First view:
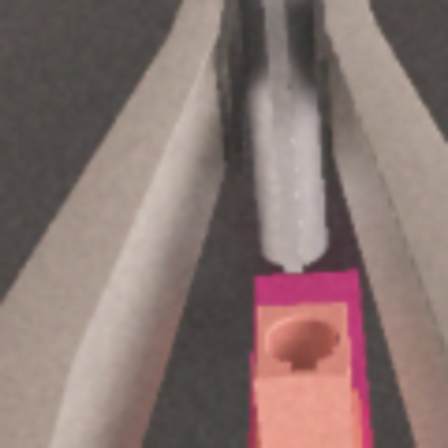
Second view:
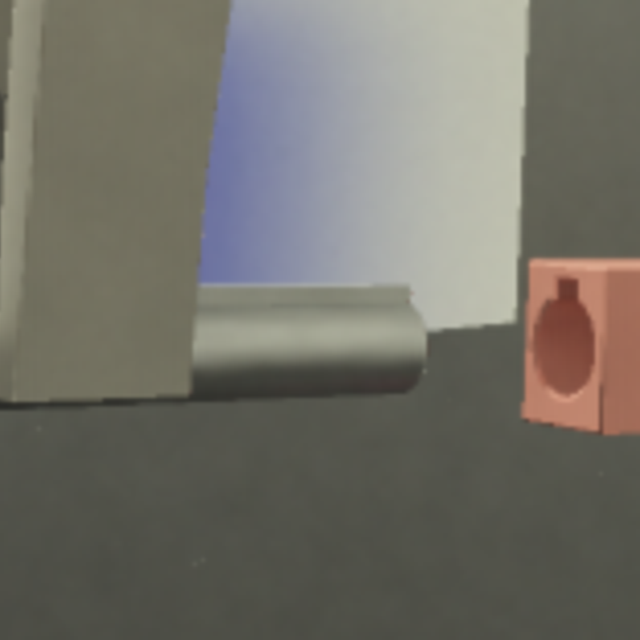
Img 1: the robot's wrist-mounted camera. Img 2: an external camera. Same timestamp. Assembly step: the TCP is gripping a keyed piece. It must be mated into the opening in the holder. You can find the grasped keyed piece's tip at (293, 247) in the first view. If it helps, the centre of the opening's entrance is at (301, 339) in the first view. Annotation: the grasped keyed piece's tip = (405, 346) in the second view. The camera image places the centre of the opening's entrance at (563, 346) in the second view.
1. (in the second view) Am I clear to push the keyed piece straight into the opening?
Yes. It's lined up and straight, so slide it straight in.
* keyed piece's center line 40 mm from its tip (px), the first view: (279, 44)
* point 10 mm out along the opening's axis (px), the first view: (298, 299)
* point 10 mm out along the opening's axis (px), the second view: (494, 348)
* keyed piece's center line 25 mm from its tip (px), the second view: (208, 352)
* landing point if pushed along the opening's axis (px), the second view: (564, 342)
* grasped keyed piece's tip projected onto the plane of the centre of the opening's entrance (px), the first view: (300, 341)
